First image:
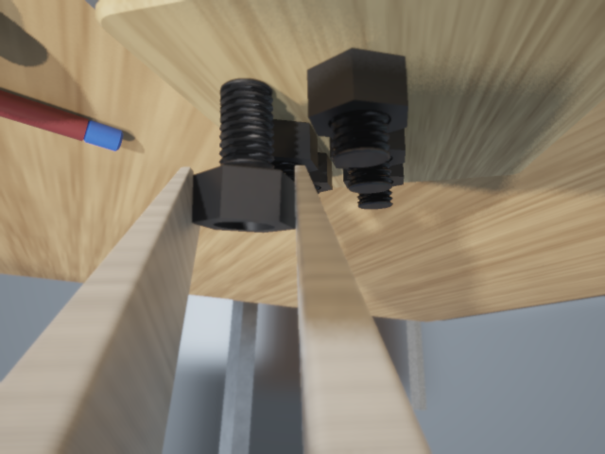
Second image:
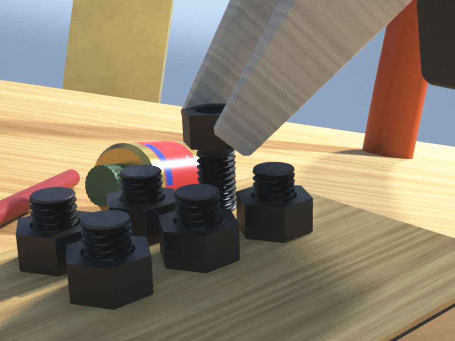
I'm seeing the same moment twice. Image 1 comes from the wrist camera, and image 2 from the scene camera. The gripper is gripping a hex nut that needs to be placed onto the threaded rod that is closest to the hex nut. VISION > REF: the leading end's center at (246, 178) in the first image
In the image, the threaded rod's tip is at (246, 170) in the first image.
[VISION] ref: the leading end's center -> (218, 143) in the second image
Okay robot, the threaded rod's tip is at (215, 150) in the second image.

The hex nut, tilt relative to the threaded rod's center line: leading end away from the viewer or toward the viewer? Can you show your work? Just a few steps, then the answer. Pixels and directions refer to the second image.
Leading end at (218, 143)
10 mm back along its center line: (216, 109)
If it were straight, that would be at (217, 110)
The difference has a component of 0.4 px away from the viewer
At about 0.77 px/mm, that's 0.4 / 0.77 = 0.5 mm
Its tail end leans asin(0.5 / 10) = 3° that way, so its leading end points toward the viewer
So: toward
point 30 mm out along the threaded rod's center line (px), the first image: (247, 311)
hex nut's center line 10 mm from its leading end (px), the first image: (244, 225)
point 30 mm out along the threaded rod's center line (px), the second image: (212, 49)
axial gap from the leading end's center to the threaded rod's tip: 2.2 mm
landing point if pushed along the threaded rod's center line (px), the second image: (218, 149)
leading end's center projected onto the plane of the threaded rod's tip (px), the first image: (246, 168)
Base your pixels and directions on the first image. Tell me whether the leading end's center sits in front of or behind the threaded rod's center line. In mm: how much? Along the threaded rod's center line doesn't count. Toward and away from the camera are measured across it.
0.9 mm in front
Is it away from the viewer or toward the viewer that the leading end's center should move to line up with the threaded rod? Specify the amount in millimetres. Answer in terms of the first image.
0.9 mm away
